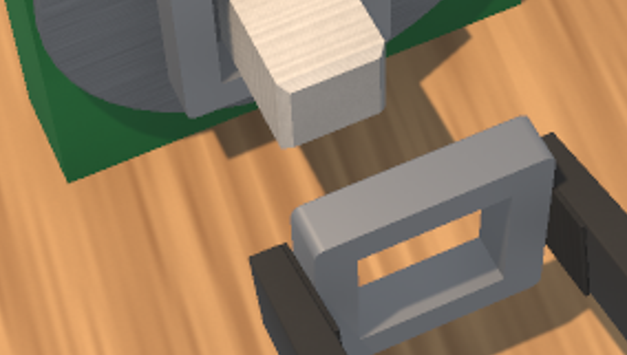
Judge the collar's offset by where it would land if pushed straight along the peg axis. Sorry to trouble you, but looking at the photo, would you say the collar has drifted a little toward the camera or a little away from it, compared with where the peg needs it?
toward
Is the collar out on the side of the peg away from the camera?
No
